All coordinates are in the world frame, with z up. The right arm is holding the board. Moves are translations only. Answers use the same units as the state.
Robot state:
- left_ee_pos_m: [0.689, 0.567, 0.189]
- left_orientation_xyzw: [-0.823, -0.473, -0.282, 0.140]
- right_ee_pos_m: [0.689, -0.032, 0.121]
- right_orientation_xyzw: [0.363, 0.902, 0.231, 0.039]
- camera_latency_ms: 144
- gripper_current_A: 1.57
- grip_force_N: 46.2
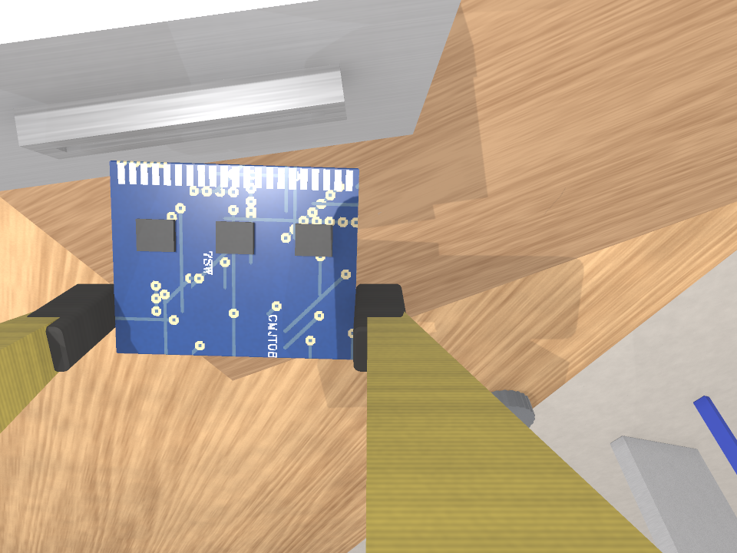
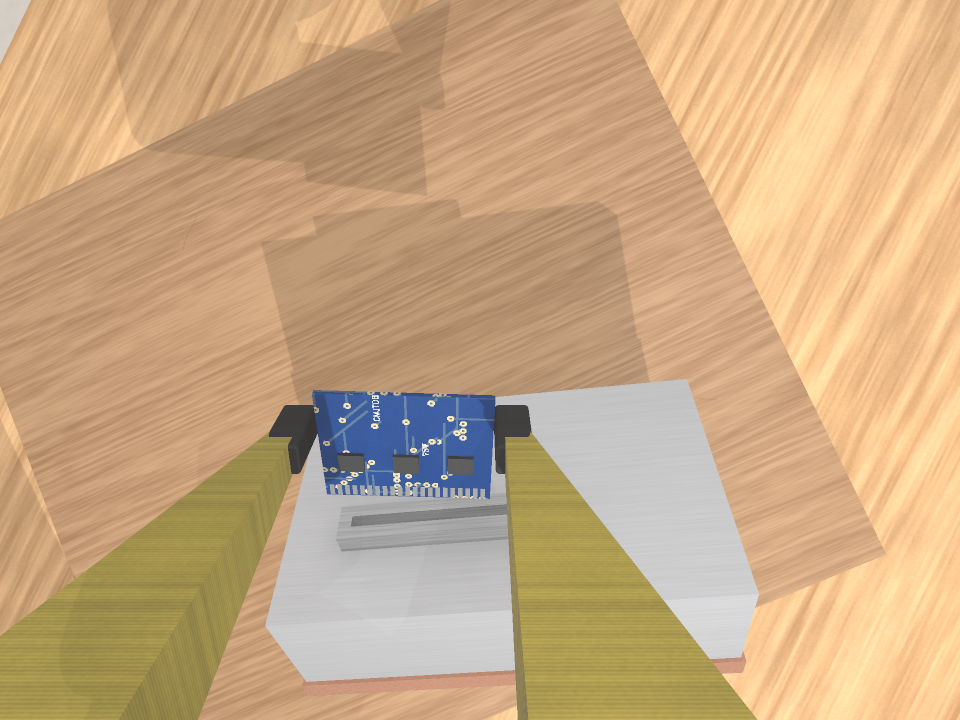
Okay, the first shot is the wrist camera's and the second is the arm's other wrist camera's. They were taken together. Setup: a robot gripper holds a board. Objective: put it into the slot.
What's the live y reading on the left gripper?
0.567
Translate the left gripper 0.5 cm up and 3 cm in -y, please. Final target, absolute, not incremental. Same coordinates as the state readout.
[0.689, 0.537, 0.194]
